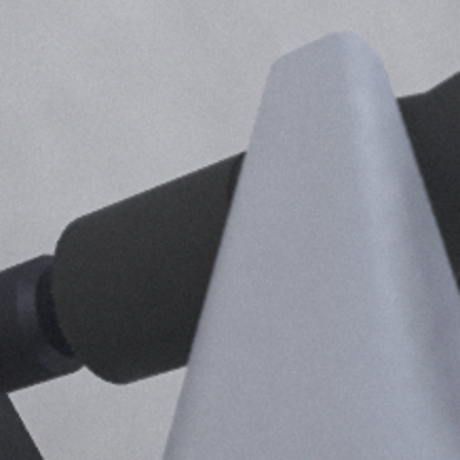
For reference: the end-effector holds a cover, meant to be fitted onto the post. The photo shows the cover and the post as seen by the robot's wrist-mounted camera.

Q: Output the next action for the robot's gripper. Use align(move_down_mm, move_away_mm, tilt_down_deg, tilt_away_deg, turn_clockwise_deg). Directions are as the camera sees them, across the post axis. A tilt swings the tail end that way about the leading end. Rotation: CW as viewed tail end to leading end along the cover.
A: align(-0.2, -0.3, 0, 0, 0)
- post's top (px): [67, 309]
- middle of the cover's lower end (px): [106, 298]
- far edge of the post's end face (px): [95, 300]
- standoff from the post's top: 5 mm
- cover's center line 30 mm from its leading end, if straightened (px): [380, 202]
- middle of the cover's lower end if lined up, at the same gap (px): [104, 296]
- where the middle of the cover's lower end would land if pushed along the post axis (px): [69, 310]
